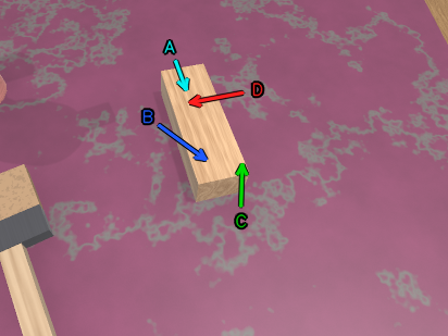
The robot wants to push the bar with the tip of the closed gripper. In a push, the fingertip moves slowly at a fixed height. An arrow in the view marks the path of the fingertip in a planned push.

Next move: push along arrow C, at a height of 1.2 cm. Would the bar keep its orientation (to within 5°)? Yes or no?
No
